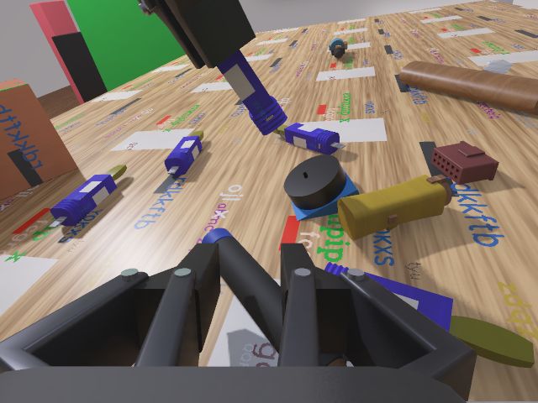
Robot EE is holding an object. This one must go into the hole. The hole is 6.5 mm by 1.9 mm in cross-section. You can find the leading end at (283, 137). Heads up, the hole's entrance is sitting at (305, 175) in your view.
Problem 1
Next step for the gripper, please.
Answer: Swing the object's rear end 3° right, pivoting on its leading end. Roll it 5° clockwise, as seen from its rear end. Shift the object 4 mm away from the camera. Then push it straight in.
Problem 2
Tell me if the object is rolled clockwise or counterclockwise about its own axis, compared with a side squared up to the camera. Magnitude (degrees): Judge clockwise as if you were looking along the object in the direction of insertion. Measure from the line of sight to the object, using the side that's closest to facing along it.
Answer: Unclear from this view: probably between 5° clockwise and 37° counterclockwise. A closer look or another angle would help.
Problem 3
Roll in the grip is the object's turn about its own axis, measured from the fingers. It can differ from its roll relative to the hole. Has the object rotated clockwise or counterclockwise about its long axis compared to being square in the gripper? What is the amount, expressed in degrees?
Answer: Hard to tell from this view: probably between 28° clockwise and 14° counterclockwise. A closer look or another angle would help.
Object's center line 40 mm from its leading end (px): (235, 69)
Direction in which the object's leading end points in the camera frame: [0.55, 0.64, 0.54]
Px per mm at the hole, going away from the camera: 0.9
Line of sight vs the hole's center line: 58°
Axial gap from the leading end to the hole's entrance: 29 mm
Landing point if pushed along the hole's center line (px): (307, 178)
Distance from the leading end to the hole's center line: 4 mm
